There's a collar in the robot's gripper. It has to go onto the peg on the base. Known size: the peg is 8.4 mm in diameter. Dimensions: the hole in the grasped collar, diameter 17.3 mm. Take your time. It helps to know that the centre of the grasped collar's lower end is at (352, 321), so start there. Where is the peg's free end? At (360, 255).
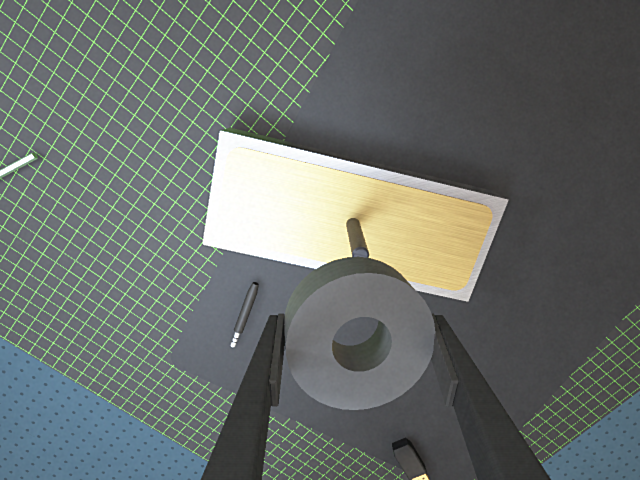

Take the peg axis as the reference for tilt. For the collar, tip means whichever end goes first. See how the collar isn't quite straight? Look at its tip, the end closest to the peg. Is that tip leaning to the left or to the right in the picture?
Left
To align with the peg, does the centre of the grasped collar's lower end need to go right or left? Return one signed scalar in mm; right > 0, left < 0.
8.2
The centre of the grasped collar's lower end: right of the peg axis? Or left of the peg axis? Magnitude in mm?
Left, 8.2 mm
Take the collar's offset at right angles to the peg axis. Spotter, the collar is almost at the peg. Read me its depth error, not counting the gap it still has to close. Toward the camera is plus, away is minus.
+7.0 mm
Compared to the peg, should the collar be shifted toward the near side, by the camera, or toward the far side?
Toward the far side, 7.0 mm.
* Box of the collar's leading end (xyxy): [284, 256, 417, 380]
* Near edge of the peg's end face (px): (359, 249)
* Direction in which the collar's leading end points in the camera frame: [-0.12, -0.26, 0.96]
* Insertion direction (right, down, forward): [0.00, -0.33, 0.94]
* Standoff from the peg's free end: 69.9 mm
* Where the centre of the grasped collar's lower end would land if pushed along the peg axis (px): (341, 245)
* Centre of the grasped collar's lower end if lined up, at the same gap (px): (381, 335)
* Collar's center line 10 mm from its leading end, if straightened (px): (354, 338)
